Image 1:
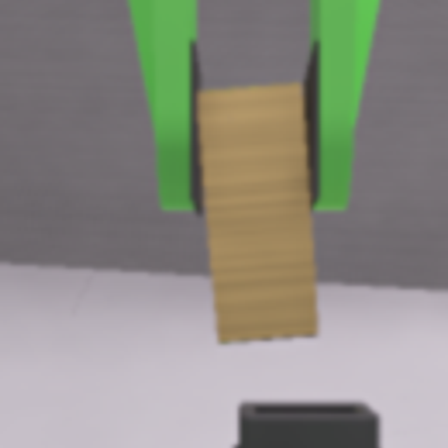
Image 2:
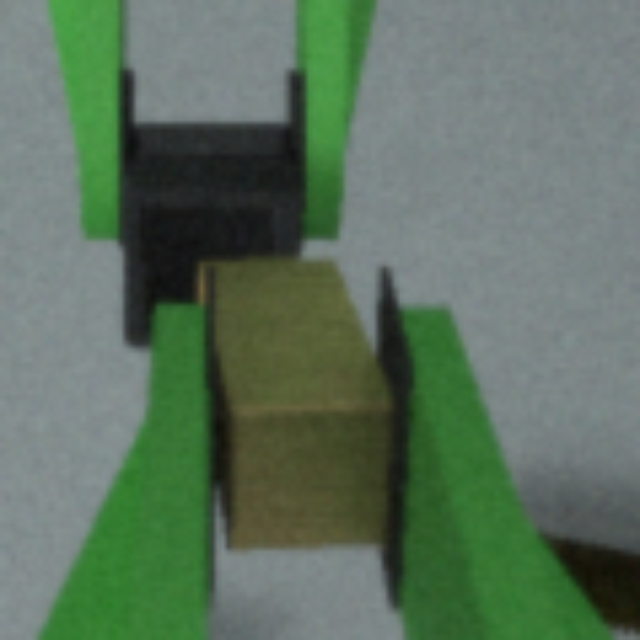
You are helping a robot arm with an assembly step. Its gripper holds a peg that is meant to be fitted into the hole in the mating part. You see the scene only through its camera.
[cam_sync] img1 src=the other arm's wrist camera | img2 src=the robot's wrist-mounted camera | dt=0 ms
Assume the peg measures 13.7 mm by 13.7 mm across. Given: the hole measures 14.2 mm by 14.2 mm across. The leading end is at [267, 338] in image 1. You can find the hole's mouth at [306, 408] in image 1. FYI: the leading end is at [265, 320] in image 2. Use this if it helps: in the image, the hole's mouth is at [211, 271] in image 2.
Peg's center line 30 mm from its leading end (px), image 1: [250, 119]
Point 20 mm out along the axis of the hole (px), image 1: [307, 263]
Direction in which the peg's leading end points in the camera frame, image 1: [0.08, 0.99, 0.11]
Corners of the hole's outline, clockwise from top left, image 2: [144, 209], [279, 210], [276, 331], [145, 331]
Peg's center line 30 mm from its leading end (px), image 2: [305, 461]
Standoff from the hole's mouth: 10 mm
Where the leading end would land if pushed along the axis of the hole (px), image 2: [261, 283]
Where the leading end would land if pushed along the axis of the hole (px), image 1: [267, 407]

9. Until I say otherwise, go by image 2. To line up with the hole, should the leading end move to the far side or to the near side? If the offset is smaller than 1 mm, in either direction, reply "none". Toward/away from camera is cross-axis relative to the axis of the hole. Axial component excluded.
Near side

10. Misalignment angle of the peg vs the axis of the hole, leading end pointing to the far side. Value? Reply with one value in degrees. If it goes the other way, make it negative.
+0.1

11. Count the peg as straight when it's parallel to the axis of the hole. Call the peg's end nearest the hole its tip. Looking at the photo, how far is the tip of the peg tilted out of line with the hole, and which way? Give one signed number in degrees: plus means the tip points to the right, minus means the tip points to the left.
-4.6°

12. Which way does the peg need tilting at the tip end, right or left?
Right

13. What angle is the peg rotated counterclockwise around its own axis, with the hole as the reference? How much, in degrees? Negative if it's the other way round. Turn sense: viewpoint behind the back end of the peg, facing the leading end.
0.0

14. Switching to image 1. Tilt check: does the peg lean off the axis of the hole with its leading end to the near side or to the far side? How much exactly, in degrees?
Far side, 0.6°
